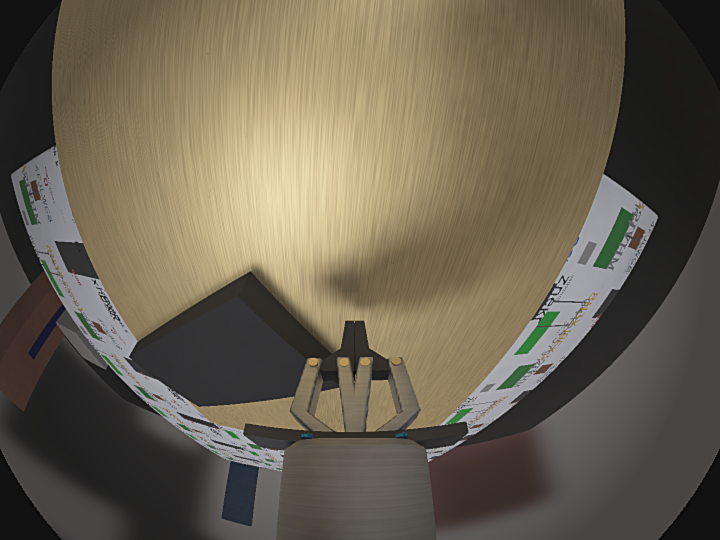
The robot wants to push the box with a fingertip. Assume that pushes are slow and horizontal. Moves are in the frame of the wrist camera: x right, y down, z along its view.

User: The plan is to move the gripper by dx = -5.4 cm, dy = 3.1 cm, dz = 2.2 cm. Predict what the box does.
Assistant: It slides along with almost no turn.
